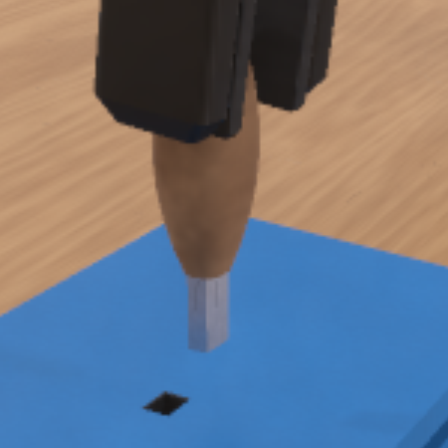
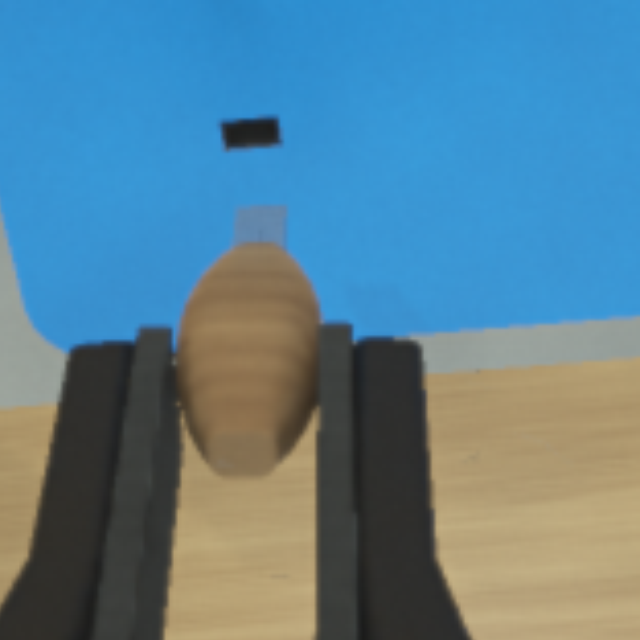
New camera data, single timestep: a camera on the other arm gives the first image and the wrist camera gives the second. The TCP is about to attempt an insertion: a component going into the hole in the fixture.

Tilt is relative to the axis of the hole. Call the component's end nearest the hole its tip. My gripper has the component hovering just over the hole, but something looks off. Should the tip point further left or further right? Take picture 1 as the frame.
Further left.

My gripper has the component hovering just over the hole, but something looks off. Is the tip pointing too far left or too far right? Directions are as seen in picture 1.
Too far right.

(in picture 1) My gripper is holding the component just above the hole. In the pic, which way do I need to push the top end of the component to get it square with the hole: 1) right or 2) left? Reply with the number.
1

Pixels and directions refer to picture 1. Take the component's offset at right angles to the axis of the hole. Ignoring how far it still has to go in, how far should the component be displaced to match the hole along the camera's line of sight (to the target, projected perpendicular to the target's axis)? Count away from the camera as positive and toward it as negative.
+0.8 mm

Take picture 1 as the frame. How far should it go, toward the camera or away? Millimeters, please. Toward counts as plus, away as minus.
-0.8 mm

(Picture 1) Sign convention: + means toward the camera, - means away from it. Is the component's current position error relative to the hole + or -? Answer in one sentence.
The error is +.

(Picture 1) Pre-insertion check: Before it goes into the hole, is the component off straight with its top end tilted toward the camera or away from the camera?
Its top end is tilted 2° away from the camera.

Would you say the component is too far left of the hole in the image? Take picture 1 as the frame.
No

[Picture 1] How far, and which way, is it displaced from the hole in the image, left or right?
3.2 mm right

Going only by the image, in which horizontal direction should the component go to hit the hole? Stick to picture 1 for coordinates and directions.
Leftward
